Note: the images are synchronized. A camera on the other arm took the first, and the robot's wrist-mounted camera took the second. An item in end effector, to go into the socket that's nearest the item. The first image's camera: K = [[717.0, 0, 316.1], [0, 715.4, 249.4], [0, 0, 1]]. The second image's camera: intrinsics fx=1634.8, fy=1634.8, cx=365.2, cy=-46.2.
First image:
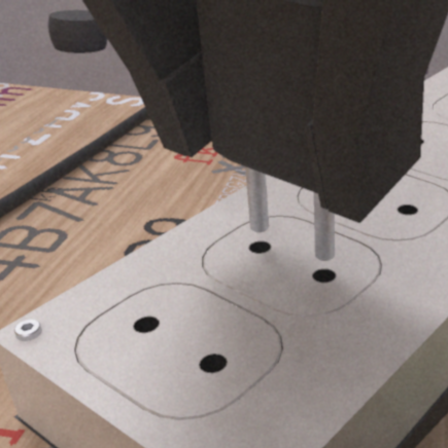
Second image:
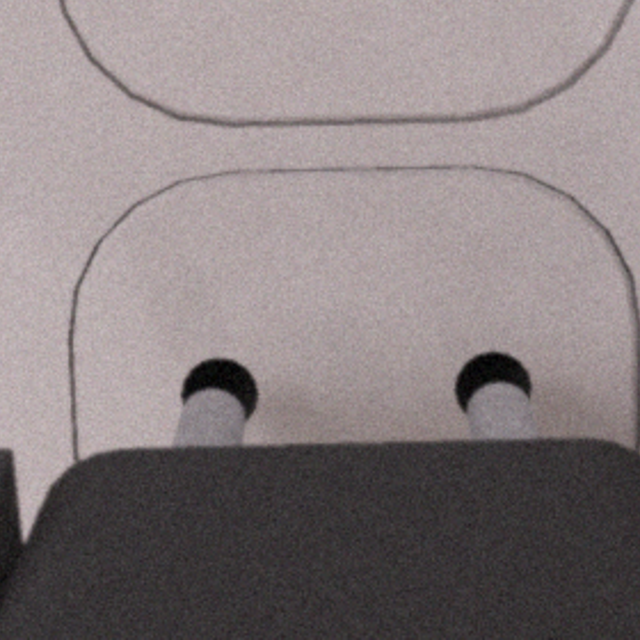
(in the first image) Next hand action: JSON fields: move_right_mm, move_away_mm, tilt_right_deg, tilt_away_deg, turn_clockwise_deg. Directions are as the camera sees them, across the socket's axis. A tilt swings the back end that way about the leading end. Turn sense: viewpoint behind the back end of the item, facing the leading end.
{"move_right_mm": -0.3, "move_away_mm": -0.3, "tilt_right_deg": 0, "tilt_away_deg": 0, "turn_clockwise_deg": 0}
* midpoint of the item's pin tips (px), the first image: (291, 242)
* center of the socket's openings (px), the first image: (291, 260)
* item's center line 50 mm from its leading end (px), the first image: (281, 19)
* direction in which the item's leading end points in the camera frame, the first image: [0.02, 0.82, 0.57]
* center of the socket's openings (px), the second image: (356, 391)
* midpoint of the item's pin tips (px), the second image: (356, 414)
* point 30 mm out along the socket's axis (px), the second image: (358, 622)
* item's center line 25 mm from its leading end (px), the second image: (357, 613)
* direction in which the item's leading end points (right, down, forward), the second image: [-0.01, -0.13, 0.99]
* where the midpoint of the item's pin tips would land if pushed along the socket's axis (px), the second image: (355, 385)
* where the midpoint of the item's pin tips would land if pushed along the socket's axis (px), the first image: (292, 260)
